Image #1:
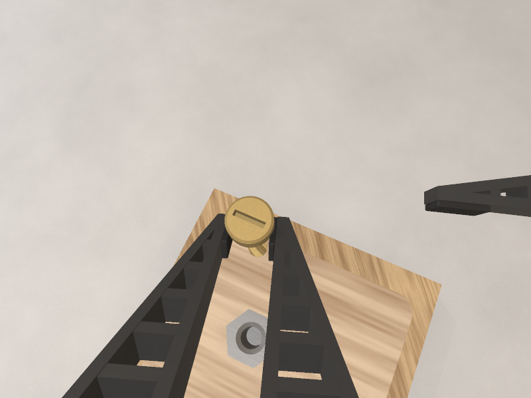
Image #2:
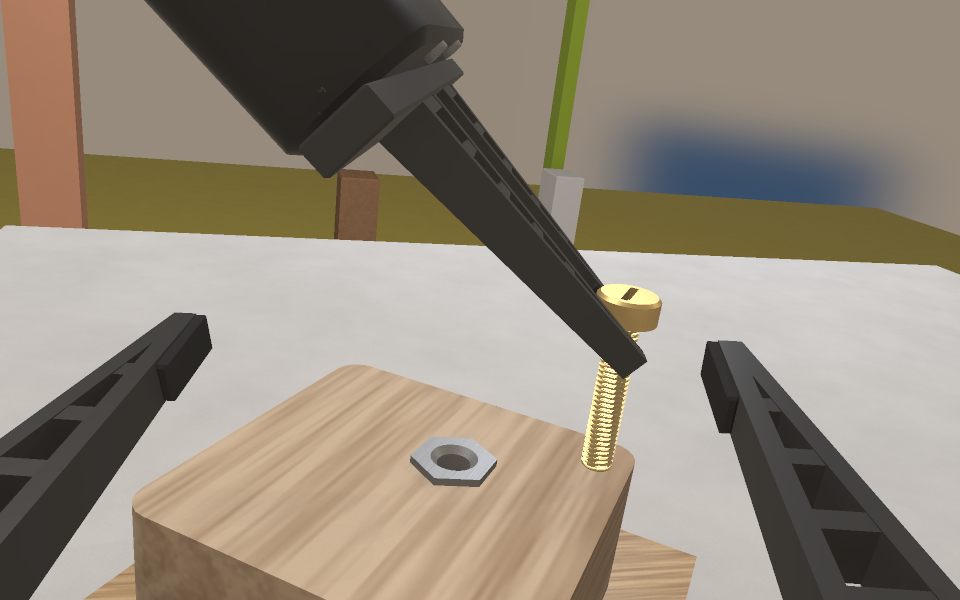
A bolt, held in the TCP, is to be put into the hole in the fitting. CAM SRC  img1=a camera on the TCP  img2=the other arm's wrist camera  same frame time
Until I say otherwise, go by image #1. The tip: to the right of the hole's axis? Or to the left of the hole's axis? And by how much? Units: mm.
right, 3 mm
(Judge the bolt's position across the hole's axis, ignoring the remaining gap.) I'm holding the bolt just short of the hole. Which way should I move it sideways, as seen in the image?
Left.
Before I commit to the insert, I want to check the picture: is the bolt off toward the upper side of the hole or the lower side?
It's off toward the upper side in the picture.
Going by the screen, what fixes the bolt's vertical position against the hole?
Bring it lower
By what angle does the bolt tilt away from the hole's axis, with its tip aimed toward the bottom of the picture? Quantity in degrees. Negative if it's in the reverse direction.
0
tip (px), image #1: [258, 248]
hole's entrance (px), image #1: [250, 338]
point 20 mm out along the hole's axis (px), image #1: [246, 340]
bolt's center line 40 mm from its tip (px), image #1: [250, 223]
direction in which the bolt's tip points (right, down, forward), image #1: [0.04, 0.32, 0.95]
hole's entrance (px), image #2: [454, 457]
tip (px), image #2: [596, 463]
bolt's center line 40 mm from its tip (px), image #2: [625, 318]
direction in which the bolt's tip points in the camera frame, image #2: [-0.12, 0.93, 0.34]
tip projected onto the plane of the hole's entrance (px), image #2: [593, 477]
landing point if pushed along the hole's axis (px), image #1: [258, 249]
